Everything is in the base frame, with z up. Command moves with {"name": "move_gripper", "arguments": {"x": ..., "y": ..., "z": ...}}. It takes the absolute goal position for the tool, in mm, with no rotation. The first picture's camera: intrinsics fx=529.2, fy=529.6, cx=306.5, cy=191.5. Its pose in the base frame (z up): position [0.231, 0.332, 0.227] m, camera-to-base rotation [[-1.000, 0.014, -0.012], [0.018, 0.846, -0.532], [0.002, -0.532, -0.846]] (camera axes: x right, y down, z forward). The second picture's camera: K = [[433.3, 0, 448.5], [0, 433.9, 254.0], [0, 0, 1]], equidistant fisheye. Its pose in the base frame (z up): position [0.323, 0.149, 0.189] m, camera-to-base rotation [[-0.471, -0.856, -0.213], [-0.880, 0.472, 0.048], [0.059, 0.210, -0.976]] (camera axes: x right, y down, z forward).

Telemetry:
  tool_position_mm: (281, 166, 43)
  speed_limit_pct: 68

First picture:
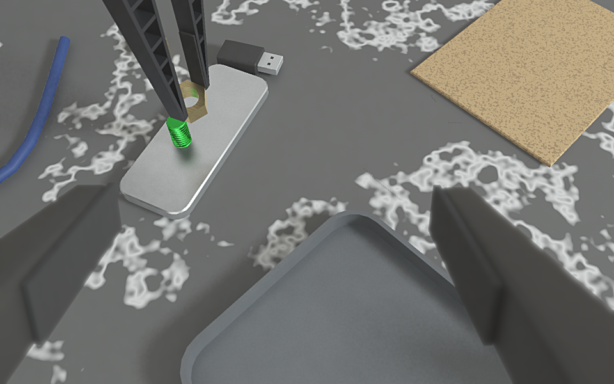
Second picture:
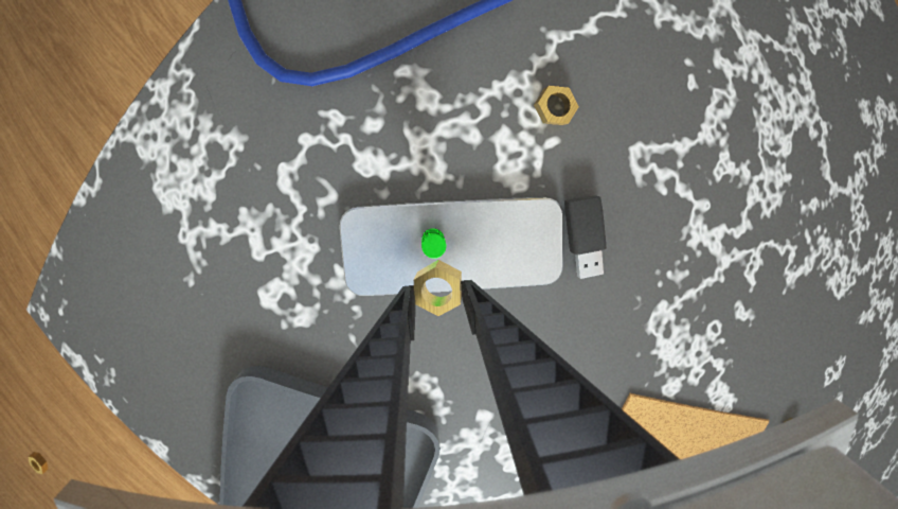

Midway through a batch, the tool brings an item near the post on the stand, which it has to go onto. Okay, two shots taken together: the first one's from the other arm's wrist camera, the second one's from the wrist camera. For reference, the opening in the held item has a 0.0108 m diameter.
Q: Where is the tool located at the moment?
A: (281, 166, 43)

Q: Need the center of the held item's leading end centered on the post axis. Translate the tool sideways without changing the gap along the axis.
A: {"name": "move_gripper", "arguments": {"x": 291, "y": 162, "z": 43}}
